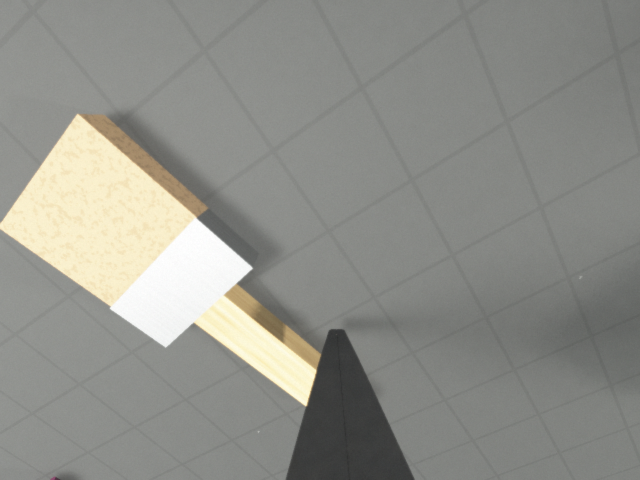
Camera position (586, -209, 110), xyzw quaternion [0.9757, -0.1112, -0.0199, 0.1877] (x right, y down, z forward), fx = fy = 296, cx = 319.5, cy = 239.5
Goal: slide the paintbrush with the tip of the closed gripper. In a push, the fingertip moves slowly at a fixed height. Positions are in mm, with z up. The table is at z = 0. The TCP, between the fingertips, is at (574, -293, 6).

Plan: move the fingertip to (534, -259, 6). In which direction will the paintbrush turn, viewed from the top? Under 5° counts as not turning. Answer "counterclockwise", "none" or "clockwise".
none
